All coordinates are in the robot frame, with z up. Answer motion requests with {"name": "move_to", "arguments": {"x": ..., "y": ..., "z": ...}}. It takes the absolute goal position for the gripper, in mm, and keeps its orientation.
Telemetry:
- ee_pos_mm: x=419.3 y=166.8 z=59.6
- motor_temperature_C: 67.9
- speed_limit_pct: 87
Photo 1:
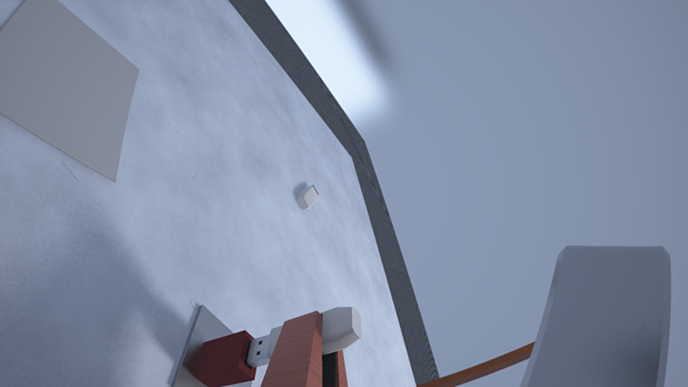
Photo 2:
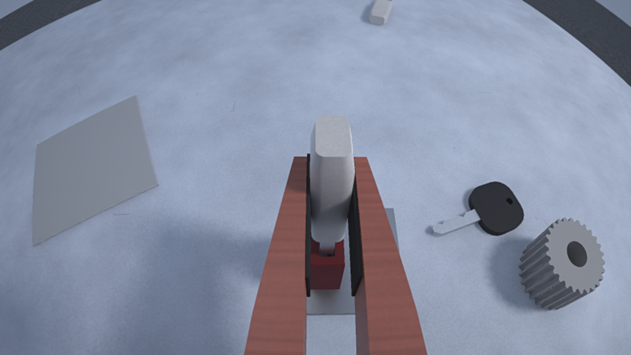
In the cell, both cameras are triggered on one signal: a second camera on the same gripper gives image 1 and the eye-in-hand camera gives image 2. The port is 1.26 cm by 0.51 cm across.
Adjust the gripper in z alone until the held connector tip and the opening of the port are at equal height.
{"name": "move_to", "arguments": {"x": 419.3, "y": 166.8, "z": 58.6}}

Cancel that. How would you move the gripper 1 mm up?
{"name": "move_to", "arguments": {"x": 419.3, "y": 166.8, "z": 60.6}}
